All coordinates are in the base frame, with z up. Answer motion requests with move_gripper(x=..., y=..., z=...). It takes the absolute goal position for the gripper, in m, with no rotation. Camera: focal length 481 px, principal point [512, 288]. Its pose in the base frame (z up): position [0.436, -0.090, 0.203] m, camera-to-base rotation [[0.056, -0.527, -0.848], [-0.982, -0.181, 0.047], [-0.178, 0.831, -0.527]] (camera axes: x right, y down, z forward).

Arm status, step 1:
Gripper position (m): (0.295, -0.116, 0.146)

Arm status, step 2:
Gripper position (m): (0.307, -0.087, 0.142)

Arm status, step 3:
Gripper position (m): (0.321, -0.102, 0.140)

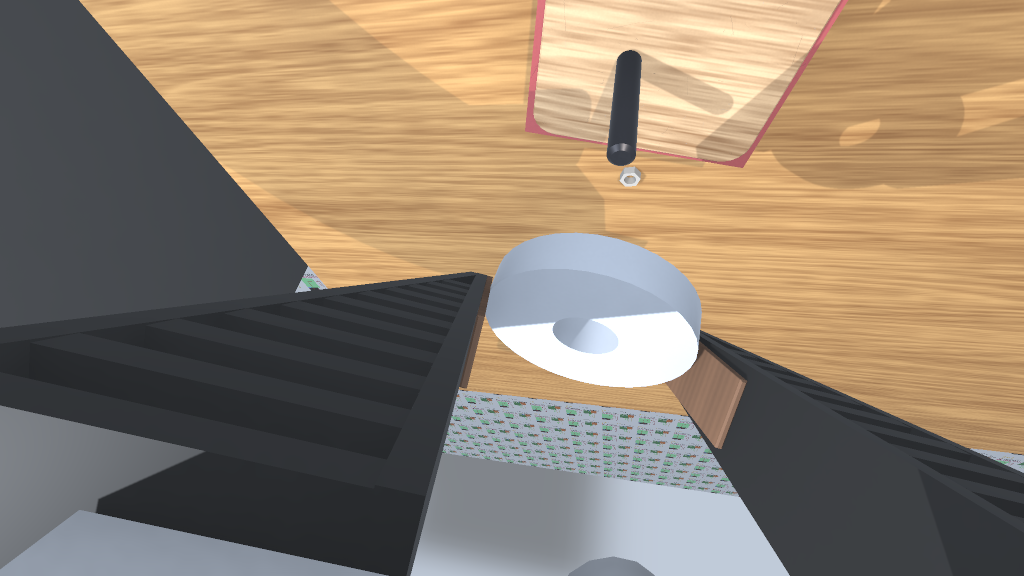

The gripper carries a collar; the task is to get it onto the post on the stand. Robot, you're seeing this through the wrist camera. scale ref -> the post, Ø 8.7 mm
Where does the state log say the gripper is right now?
(0.321, -0.102, 0.140)
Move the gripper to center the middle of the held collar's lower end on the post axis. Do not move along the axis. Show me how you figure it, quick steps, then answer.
Now at (0.321, -0.102, 0.140)
Move by (0.003, -0.003, 0.000)
x: 0.321 + 0.003 = 0.324
y: -0.102 - 0.003 = -0.105
z: 0.140 + 0.000 = 0.140
So: move_gripper(x=0.324, y=-0.105, z=0.140)
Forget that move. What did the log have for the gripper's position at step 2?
(0.307, -0.087, 0.142)
